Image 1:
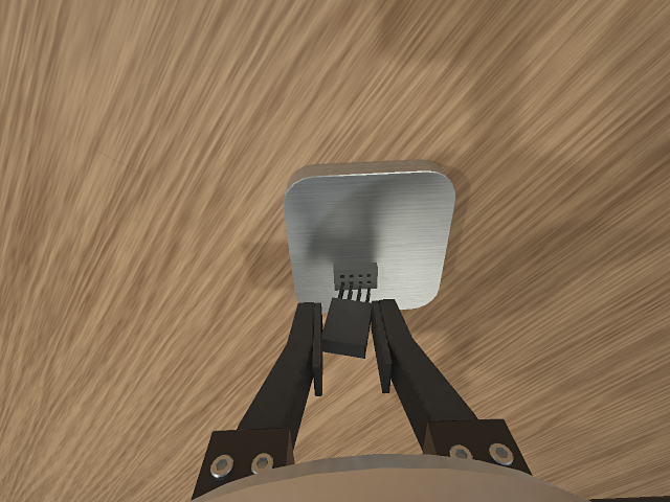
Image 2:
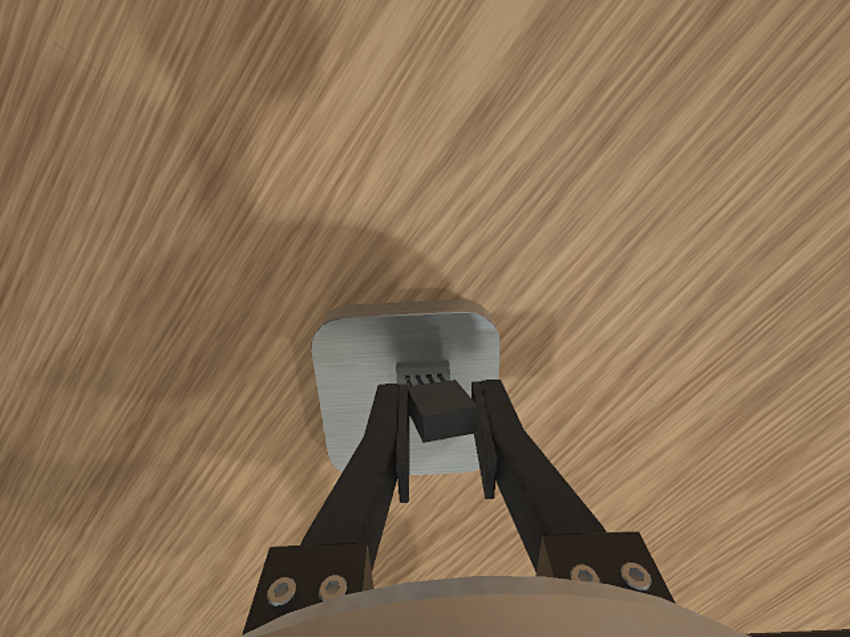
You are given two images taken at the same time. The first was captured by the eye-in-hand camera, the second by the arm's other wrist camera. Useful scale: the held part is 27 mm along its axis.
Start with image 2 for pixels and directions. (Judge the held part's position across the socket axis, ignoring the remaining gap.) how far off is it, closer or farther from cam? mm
closer, 1.5 mm
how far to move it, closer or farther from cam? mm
farther, 1.5 mm
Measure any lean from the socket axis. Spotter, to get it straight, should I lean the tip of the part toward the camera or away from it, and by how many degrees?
Toward the camera, 7.5°
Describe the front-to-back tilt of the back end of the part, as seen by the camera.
Leaning toward the camera
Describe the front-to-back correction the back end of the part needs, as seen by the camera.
Leaning away from the camera
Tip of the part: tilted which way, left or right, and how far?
13.5° to the left
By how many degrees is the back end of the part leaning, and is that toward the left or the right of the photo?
13.5°, toward the right.
